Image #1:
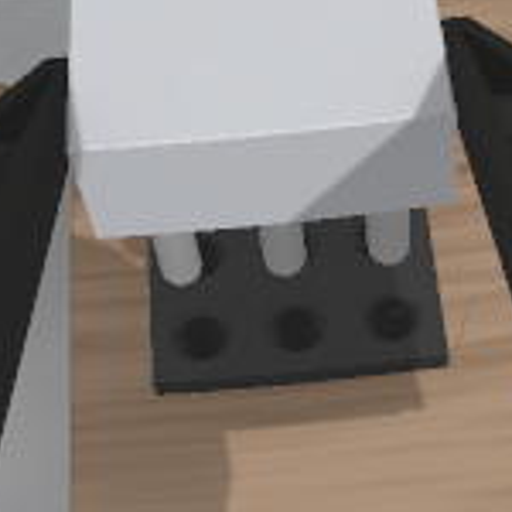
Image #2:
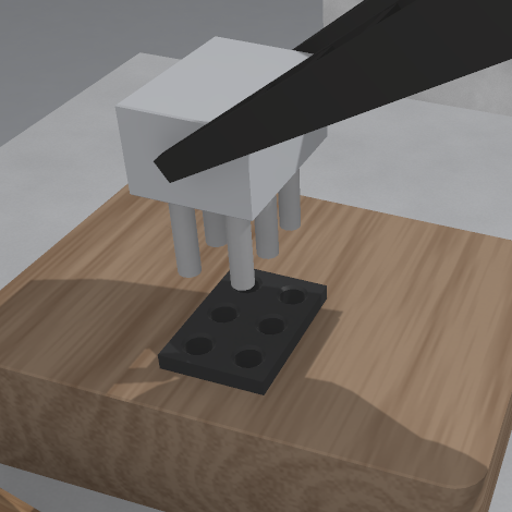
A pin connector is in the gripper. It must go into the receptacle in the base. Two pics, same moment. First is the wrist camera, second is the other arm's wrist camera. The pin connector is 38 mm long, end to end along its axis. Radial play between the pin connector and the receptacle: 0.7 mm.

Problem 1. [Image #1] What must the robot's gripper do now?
It's lined up and straight, so push it straight in.
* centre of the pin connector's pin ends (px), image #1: [281, 214]
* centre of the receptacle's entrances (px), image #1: [292, 286]
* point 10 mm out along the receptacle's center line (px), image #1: [287, 251]
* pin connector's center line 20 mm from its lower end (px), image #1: [267, 127]
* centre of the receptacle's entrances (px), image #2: [247, 318]
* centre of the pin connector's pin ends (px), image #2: [242, 246]
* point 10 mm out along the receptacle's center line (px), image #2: [244, 283]
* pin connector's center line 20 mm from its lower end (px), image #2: [235, 164]
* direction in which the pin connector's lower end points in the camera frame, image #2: [-0.07, 0.79, 0.61]
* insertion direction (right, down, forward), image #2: [-0.07, 0.79, 0.61]
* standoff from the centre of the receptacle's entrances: 19.9 mm
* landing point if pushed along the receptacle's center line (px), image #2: [247, 318]
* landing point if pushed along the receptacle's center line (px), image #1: [292, 287]
